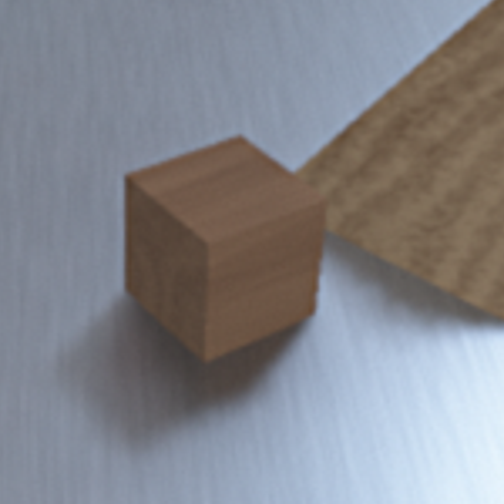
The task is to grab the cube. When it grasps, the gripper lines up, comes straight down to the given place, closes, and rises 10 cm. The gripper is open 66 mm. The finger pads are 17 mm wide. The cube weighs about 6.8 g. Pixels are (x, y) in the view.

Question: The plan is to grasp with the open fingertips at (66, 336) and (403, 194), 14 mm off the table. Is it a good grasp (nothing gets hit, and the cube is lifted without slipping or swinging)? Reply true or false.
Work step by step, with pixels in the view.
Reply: Way in: clear.
The fingers overlap it by 9 mm from their tips.
Width at the pads: 22 mm
Once gripped, the pads press on it head-on.
Weight: about 6.8 g
Center of mass: (222, 246), 7 mm horizontally from the middle of where it's gripped
The pads can hold that.
Answer: true
